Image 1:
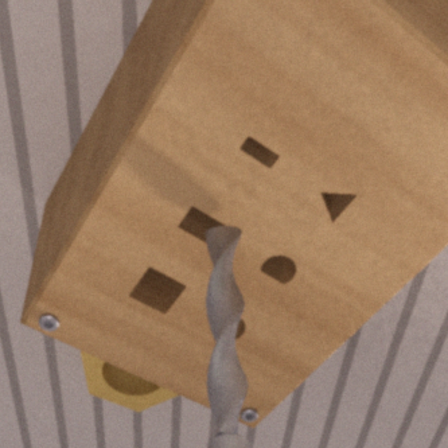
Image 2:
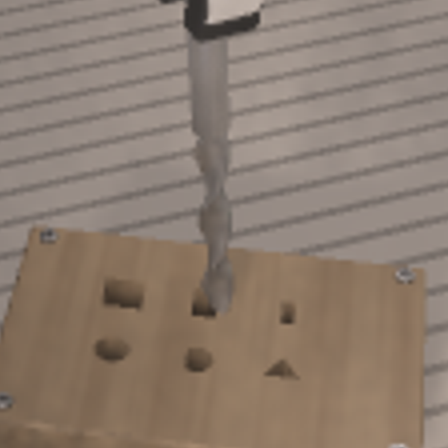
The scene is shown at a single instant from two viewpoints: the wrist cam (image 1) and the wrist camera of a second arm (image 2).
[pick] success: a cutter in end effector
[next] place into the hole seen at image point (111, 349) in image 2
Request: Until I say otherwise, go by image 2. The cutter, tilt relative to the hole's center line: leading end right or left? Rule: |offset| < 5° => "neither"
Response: Right
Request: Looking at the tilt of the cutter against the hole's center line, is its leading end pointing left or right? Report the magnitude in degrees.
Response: Right, 7.6°
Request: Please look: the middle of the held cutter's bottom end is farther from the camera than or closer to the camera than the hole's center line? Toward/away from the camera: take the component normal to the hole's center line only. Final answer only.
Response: Farther
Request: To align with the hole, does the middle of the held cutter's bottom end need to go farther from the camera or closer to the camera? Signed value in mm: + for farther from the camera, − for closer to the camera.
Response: -15.9
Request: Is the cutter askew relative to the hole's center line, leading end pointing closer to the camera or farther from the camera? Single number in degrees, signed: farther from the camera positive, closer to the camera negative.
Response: 5.1
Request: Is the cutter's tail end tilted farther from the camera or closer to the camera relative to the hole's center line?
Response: Closer
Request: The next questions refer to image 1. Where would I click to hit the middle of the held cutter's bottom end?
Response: x=223, y=232
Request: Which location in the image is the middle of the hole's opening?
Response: x=228, y=327
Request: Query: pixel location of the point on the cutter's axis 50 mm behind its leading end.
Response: x=228, y=433
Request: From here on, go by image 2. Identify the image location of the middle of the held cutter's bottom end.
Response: x=217, y=303
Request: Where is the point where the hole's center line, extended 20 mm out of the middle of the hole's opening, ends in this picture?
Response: x=116, y=284
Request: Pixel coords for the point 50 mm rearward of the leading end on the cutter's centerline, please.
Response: x=211, y=137
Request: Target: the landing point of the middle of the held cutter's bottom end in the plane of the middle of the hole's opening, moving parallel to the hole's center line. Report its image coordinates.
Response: x=216, y=312
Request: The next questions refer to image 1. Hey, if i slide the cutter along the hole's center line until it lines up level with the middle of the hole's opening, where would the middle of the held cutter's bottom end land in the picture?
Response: x=223, y=223
